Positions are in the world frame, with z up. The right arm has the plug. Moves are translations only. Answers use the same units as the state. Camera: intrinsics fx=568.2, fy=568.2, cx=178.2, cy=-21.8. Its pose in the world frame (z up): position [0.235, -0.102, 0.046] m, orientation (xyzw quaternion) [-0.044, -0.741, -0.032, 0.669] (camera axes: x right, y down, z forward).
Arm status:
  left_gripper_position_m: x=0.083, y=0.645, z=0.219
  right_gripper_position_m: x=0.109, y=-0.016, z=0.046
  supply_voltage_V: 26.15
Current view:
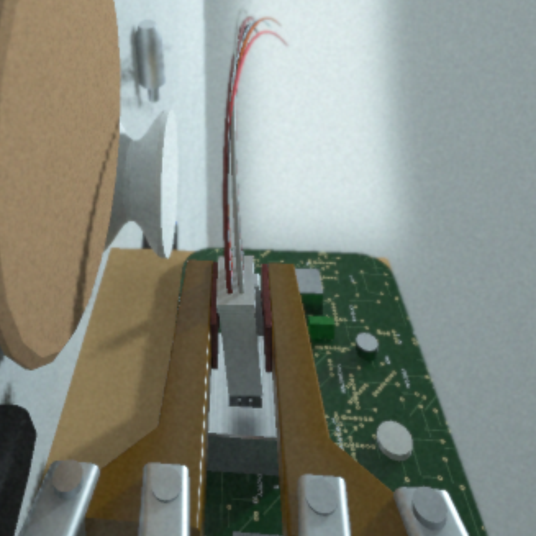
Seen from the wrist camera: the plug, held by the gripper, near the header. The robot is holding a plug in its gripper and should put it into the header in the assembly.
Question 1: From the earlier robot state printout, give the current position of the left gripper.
x=0.083, y=0.645, z=0.219
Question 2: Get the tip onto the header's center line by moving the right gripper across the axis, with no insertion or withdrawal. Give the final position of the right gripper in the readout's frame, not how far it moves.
x=0.103, y=-0.017, z=0.046
